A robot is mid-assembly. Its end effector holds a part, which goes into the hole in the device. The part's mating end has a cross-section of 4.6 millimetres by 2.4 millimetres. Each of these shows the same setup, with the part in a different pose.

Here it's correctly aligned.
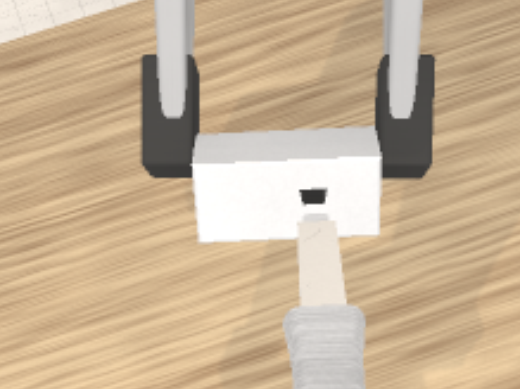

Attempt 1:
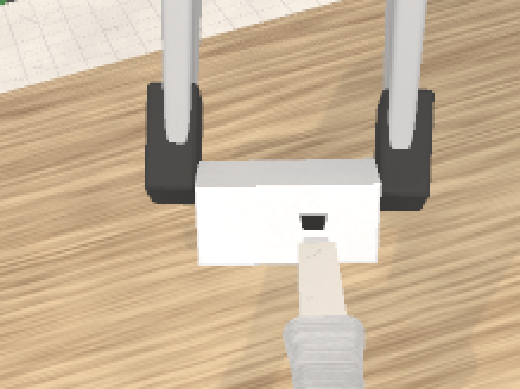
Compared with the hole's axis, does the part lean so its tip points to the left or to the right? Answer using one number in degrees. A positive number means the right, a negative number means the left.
0

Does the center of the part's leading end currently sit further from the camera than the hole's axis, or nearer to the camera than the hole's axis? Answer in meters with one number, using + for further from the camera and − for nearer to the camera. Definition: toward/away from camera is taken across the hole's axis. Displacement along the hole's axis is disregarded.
0.0001

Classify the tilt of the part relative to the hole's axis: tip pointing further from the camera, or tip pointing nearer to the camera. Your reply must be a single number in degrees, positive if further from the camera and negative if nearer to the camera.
0

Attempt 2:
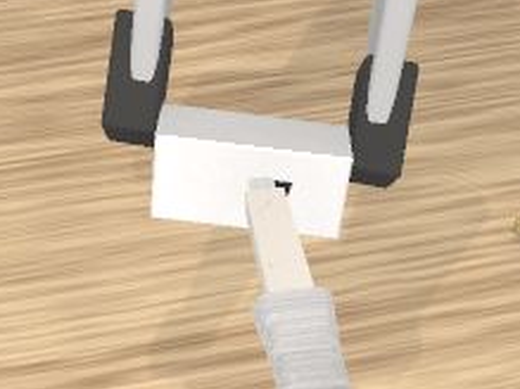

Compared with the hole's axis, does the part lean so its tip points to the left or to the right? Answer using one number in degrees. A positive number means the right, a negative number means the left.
-8

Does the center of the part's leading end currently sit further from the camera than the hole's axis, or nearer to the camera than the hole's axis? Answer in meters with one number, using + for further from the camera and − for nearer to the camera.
-0.0026

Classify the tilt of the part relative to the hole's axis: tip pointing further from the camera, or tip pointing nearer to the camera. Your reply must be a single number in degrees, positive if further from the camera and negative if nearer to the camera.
-6

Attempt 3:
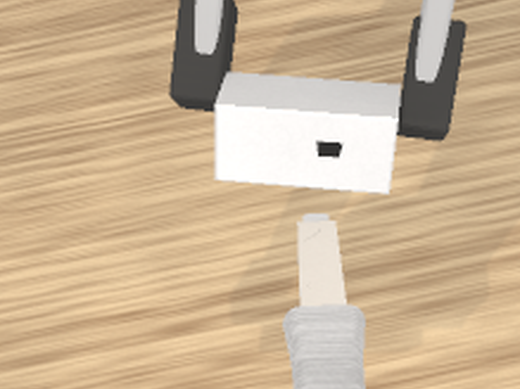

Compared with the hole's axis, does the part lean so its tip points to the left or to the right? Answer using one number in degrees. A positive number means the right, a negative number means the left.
-6

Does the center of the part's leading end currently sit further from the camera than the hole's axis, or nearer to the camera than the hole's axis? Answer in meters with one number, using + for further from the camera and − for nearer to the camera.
0.0029

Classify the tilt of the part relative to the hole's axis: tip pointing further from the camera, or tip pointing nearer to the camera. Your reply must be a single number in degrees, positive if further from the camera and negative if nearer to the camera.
6

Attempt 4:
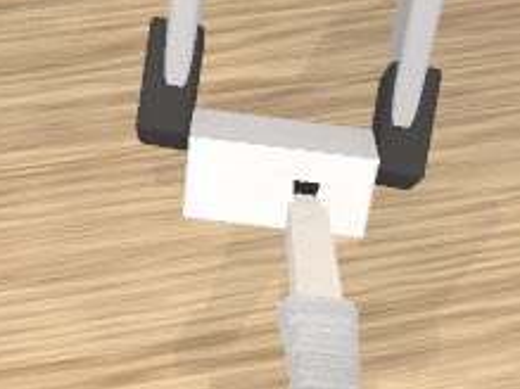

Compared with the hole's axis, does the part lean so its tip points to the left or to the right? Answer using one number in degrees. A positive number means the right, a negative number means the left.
-1

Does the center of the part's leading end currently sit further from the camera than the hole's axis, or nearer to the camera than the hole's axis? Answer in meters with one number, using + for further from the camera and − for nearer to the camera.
-0.0021

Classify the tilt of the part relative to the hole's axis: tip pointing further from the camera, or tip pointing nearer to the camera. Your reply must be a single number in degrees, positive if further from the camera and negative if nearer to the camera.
-3

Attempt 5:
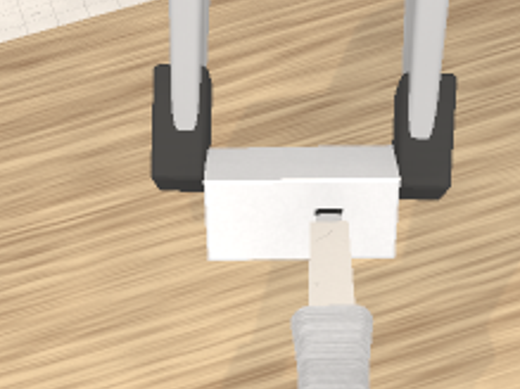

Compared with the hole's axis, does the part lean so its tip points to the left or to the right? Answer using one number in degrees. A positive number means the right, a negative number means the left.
1

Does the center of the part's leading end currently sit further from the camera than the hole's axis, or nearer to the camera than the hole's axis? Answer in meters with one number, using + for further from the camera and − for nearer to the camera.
-0.0003

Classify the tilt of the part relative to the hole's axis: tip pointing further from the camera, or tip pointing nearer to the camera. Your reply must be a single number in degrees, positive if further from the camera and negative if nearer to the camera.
0

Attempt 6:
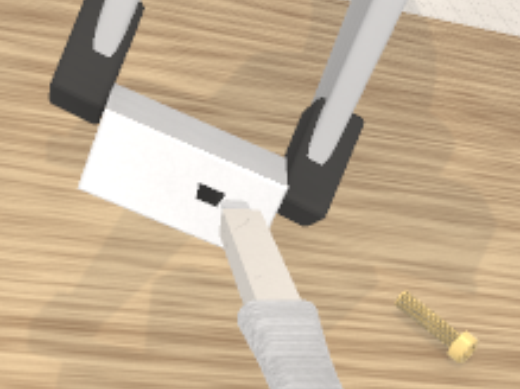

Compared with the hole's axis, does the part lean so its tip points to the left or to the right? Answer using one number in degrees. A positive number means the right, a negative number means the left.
-11

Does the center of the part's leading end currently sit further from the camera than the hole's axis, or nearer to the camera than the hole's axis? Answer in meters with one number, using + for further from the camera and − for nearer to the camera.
-0.0006

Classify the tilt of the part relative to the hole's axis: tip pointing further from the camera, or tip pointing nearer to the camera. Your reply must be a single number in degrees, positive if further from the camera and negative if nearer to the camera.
-4

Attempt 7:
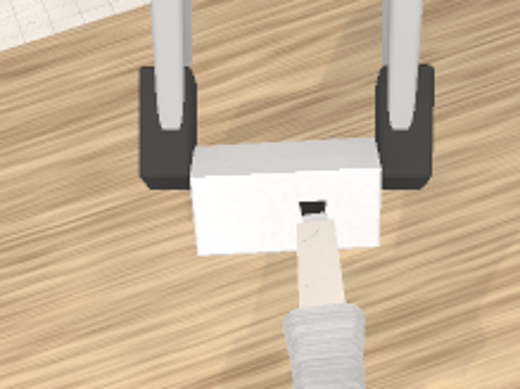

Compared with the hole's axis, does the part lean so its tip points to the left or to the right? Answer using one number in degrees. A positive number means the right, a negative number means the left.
0

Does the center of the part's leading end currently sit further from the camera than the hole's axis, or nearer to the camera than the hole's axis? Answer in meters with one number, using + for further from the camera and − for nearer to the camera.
-0.0010

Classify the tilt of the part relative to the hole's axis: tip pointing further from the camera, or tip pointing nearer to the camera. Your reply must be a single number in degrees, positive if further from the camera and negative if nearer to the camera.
0
